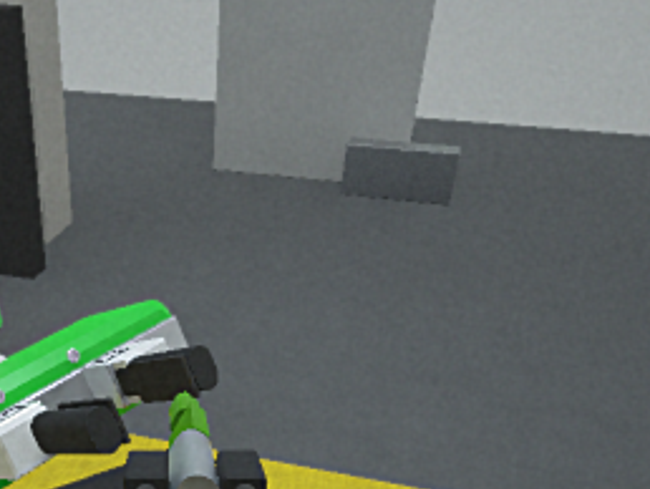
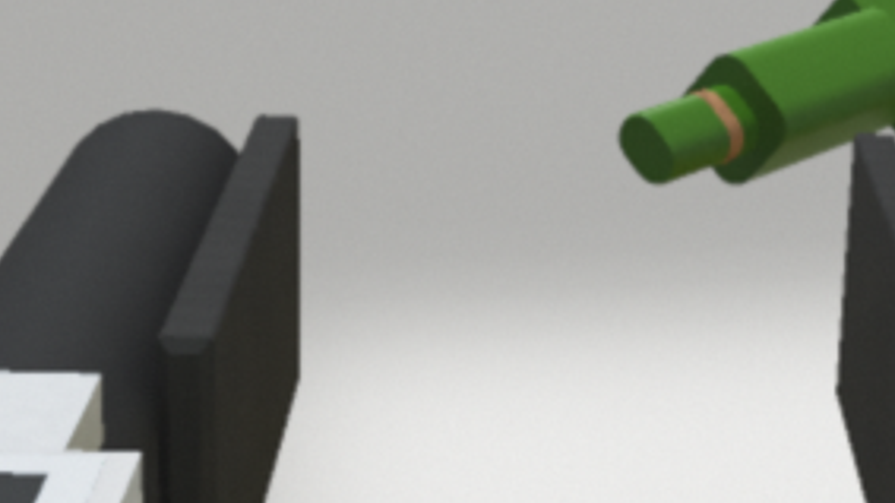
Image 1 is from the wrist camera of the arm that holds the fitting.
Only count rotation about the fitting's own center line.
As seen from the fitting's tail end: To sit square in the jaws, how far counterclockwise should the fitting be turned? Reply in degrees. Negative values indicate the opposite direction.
29
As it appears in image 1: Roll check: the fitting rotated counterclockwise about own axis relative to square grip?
No
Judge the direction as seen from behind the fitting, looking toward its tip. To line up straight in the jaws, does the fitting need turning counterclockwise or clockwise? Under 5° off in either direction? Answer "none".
Counterclockwise
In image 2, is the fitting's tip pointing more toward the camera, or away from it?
Toward
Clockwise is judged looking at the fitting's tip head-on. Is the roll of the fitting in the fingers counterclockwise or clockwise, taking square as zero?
Counterclockwise
